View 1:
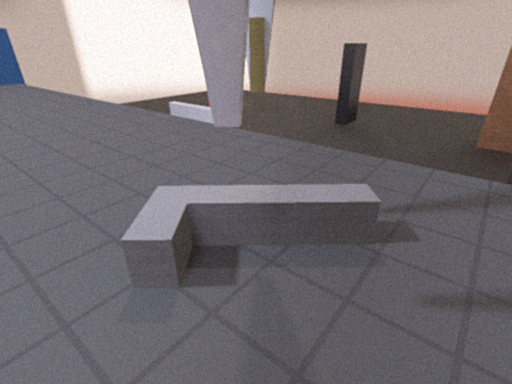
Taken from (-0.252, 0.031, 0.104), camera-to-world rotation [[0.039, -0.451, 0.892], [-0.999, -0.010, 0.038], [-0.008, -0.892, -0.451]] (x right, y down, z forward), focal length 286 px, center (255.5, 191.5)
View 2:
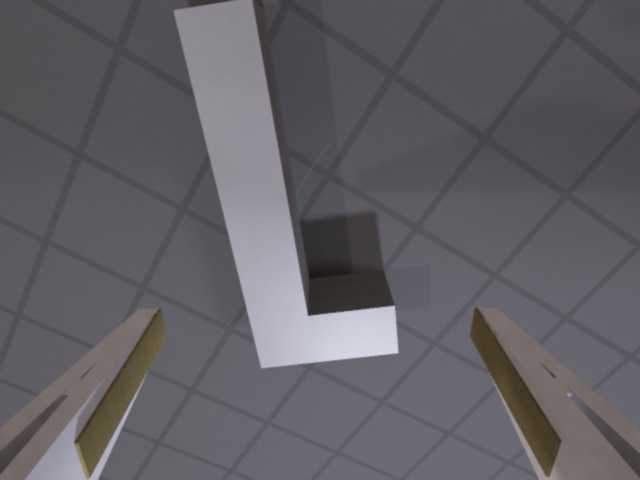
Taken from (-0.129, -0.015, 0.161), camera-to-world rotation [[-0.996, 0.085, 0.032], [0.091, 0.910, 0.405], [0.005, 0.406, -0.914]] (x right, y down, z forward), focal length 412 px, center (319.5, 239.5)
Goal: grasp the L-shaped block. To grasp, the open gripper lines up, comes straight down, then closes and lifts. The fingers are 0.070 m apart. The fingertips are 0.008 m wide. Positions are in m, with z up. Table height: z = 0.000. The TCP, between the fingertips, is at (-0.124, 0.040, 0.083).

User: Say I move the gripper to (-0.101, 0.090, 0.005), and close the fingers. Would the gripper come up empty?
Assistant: Yes.

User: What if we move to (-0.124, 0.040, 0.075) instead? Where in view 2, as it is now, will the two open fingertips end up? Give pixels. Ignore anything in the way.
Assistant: (175, 303) and (460, 302)

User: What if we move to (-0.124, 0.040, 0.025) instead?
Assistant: (219, 227) and (416, 226)

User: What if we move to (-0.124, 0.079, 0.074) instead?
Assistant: (207, 418) and (454, 417)
